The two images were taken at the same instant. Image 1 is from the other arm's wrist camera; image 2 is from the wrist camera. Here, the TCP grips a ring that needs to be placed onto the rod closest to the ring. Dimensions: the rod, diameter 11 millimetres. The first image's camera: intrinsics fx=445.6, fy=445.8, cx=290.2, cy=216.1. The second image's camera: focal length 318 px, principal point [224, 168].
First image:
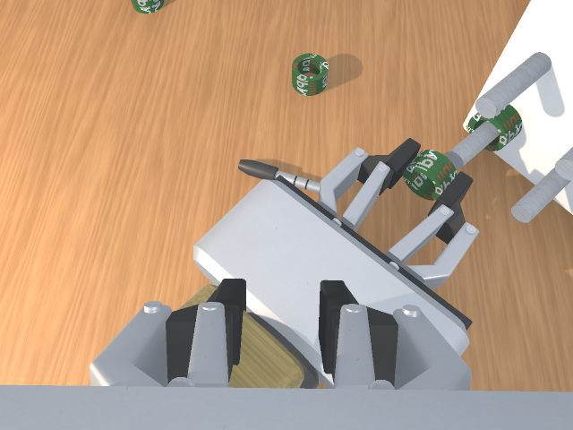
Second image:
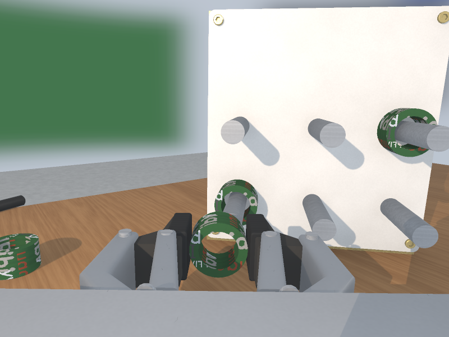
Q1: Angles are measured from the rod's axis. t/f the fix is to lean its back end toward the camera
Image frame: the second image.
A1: false

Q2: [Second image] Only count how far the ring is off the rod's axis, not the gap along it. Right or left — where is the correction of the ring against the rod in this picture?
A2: Right

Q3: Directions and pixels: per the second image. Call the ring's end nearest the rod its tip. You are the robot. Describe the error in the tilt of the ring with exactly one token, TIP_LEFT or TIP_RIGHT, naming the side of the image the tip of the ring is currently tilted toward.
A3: TIP_LEFT

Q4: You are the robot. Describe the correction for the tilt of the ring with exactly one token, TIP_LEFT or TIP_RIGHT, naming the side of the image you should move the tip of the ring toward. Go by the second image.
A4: TIP_RIGHT

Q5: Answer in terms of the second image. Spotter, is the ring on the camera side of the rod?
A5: No

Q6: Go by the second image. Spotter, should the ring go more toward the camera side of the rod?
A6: Yes
